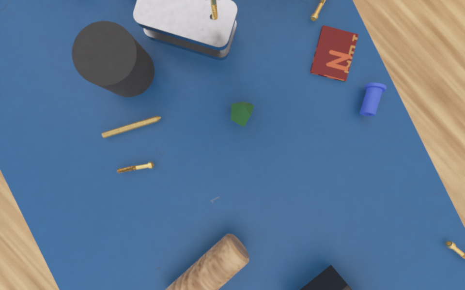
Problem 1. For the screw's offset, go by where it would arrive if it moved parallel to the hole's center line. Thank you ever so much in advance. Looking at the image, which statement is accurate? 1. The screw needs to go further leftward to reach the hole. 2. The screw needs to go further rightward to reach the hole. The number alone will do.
1
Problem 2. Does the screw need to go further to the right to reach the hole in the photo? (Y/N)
N
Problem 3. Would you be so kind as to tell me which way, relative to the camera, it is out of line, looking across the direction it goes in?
Toward the camera
